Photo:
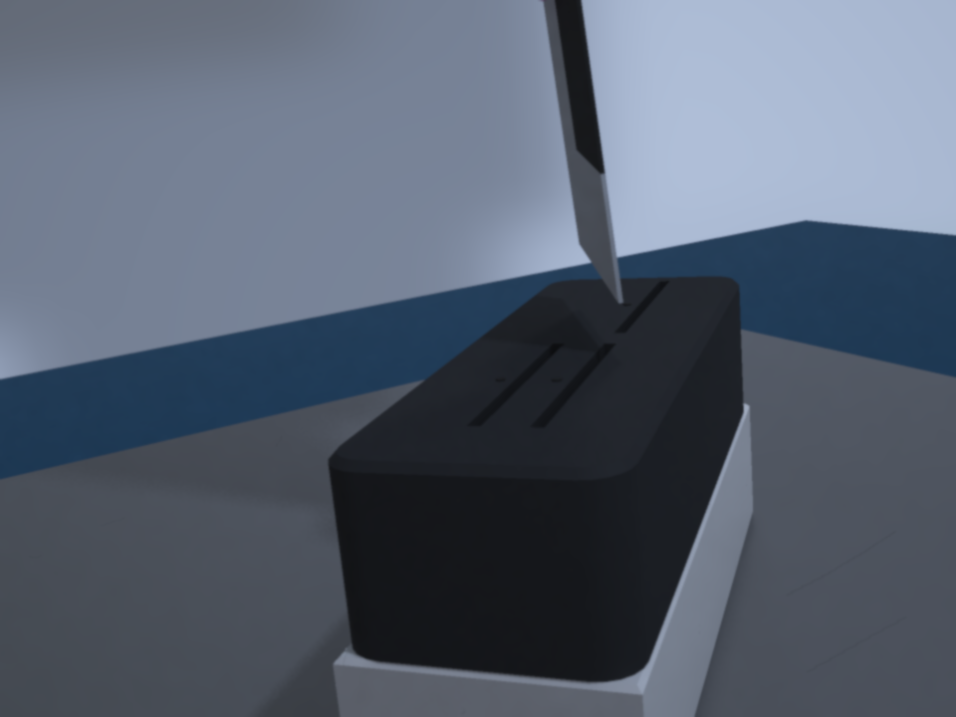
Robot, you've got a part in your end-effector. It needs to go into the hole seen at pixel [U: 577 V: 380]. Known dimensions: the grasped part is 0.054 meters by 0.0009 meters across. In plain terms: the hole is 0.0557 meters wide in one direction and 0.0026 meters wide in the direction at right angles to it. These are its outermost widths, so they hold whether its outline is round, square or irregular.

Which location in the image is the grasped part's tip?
(599, 271)

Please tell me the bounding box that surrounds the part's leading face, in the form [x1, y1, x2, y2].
[580, 245, 622, 302]

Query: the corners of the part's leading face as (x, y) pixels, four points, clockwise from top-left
(580, 246), (583, 245), (622, 301), (617, 302)

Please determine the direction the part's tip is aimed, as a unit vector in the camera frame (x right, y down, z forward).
[0.17, 0.93, 0.32]

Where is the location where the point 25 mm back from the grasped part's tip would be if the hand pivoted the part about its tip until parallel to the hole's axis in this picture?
(591, 157)

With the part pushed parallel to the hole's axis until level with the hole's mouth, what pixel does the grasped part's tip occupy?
(602, 327)

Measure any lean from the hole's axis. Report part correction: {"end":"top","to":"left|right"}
{"end":"top","to":"right"}

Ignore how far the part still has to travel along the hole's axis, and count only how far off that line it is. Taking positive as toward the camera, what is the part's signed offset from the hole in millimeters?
-42 mm

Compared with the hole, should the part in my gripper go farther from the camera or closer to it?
It should go closer to the camera.

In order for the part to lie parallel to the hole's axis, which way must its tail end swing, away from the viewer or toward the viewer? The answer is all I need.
Away

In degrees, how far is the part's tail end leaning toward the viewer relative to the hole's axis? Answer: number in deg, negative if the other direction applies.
5

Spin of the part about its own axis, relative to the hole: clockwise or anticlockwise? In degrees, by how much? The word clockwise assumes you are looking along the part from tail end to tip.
22 degrees anticlockwise

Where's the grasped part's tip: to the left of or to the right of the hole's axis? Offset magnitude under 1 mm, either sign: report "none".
Right
